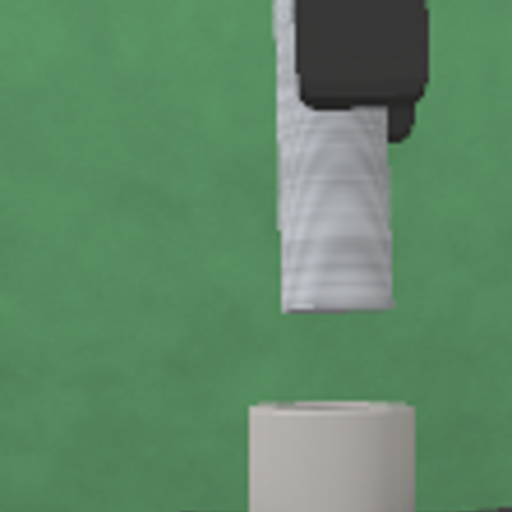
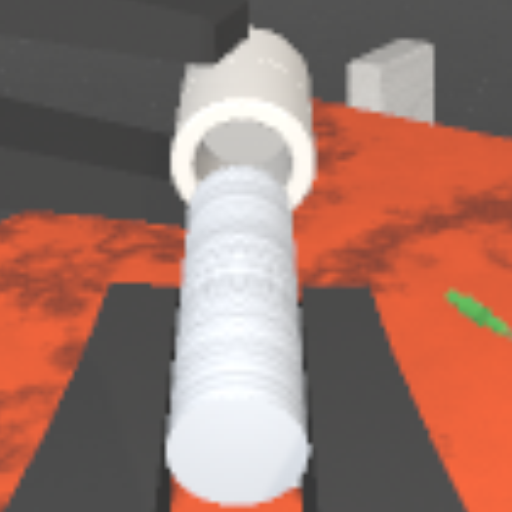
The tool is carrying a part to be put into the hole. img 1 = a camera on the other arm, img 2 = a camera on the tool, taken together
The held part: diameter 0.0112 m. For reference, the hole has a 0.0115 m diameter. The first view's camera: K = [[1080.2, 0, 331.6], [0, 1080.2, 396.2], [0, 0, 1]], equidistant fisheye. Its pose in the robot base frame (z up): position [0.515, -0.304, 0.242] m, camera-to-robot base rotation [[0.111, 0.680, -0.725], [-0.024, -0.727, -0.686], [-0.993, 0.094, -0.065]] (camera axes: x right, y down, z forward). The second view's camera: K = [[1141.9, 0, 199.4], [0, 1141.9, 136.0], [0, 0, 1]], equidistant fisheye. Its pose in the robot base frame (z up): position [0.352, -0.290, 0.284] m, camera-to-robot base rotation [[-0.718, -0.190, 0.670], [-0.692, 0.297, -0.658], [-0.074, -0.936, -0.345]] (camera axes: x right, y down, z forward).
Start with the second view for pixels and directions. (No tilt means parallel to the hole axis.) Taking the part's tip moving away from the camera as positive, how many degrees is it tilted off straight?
2°
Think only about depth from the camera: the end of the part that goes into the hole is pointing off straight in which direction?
Away from the camera
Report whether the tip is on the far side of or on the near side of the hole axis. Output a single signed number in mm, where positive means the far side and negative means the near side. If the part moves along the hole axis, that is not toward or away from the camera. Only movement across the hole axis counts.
0.6
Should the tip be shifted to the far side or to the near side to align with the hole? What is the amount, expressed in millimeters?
0.6 mm to the near side
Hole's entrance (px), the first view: (332, 406)
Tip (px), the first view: (337, 310)
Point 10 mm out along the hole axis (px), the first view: (332, 306)
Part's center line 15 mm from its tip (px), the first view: (333, 163)
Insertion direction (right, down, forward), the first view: [0.00, 1.00, 0.05]
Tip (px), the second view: (239, 212)
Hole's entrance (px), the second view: (242, 166)
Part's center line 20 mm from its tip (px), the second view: (239, 311)
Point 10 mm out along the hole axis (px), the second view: (240, 208)
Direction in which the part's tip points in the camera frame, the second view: [0.04, -0.41, 0.91]
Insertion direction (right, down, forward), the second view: [0.06, -0.43, 0.90]
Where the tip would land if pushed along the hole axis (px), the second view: (242, 171)
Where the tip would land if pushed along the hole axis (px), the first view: (337, 406)
